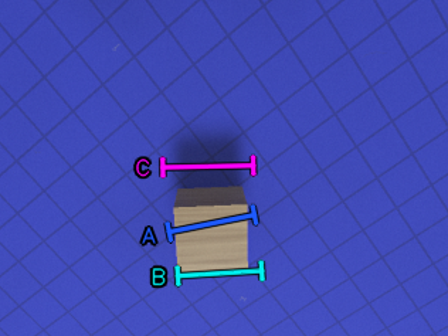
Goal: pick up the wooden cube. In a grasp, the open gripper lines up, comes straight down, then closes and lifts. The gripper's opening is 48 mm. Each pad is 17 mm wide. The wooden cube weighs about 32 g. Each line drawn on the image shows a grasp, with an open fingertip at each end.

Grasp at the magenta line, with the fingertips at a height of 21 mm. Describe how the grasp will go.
The fingers miss it, and close on air.
